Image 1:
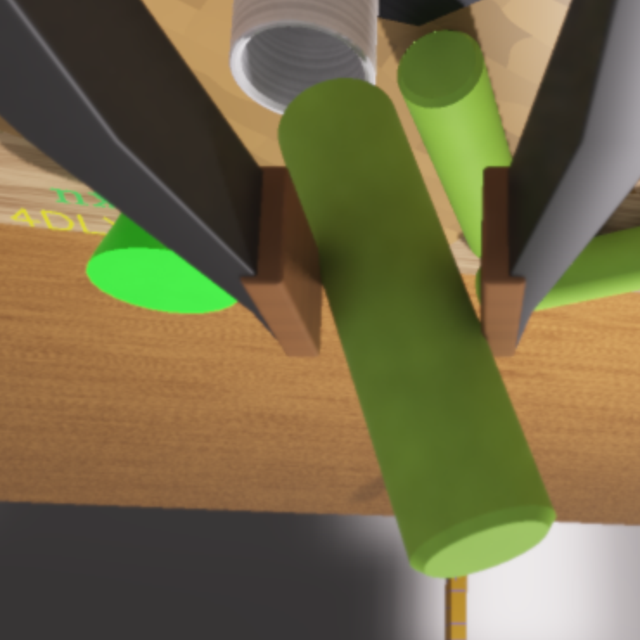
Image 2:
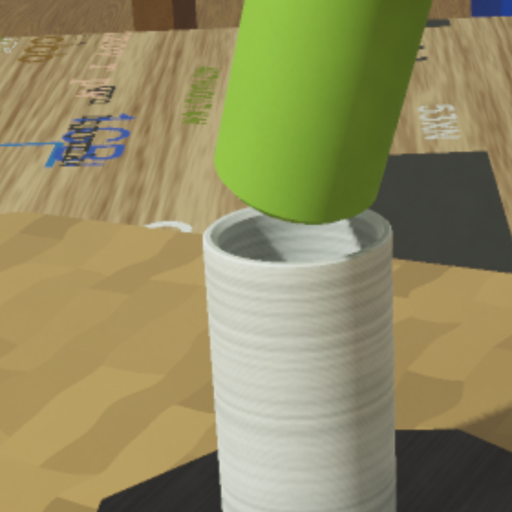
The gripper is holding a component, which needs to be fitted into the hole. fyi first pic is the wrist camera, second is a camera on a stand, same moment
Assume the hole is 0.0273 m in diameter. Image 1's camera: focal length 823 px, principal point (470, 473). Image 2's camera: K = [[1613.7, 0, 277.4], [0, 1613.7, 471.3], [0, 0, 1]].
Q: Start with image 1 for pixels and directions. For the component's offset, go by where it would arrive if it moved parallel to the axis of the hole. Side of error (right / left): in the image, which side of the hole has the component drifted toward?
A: Right

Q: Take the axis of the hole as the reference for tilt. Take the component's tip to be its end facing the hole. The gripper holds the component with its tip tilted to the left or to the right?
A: The tip is tilted to the left.

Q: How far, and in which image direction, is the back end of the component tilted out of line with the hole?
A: 16° to the right

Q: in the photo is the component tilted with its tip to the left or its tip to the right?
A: left

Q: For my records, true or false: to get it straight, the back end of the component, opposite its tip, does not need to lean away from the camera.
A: False
